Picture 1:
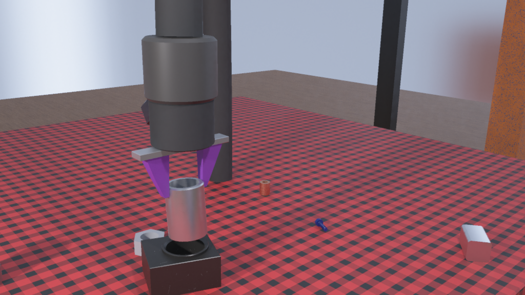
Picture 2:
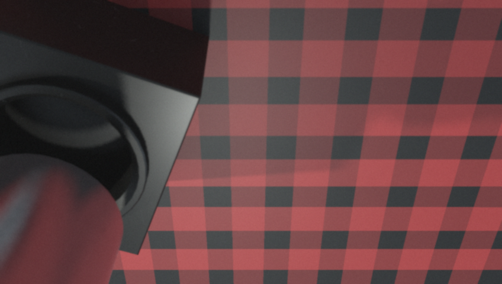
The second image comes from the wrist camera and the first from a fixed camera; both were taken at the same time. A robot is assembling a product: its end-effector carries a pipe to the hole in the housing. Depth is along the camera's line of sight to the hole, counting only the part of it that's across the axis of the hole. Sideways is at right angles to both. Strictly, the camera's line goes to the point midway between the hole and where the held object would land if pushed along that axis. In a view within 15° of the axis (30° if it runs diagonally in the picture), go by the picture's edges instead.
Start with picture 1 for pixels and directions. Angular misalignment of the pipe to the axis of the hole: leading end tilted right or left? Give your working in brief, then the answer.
Leading end at (188, 233)
50 mm back along its center line: (184, 184)
If it were straight, that would be at (186, 185)
The difference has a component of 2.6 px left
At about 1.06 px/mm, that's 2.6 / 1.06 = 2.5 mm
Its back end leans asin(2.5 / 50) = 3° that way, so its leading end points right
So: Right

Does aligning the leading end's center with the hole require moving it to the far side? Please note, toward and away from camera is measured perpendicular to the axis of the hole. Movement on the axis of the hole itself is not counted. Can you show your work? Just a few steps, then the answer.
Picture 1: leading end at (188, 233), hole at (185, 244)
Picture 2: leading end at (42, 220), hole at (54, 165)
Let g be the gap along the axis, d the offset away from picture 1's camera, and s the offset to the right in picture 1
s ≈ 3.1 mm
In picture 1 it looks 10.6 mm out along the axis: 0.89 g + 0.46 d = 10.6
In picture 2 it looks 13.0 mm out along the axis: 0.68 g - 0.73 d + 0.04 s = 13.0
Solving: g = 14.2 mm, d = -4.4 mm
So: Yes

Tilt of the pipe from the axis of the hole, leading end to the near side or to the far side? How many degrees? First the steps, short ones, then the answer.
If it were straight, the pipe would be seen about 64° from end-on
It's seen about 67° from end-on
Its back end leans 67 - 64 = 3° to the far side, so its leading end points to the near side
So: 3° to the near side

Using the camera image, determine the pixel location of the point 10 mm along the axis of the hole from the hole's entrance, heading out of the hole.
(185, 235)

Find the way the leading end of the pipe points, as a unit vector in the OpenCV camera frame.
[0.04, 0.97, 0.24]

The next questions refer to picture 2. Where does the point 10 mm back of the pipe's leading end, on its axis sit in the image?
(27, 250)

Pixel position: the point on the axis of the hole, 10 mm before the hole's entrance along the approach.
(42, 191)

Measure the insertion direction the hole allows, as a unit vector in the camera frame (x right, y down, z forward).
[0.00, -0.58, 0.81]

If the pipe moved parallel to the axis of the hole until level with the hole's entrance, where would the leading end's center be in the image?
(59, 181)

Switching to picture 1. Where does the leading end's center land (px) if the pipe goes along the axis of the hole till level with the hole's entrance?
(188, 246)

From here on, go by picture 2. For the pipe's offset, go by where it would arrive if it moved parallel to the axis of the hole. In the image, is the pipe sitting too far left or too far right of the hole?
Right

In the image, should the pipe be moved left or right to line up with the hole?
Left
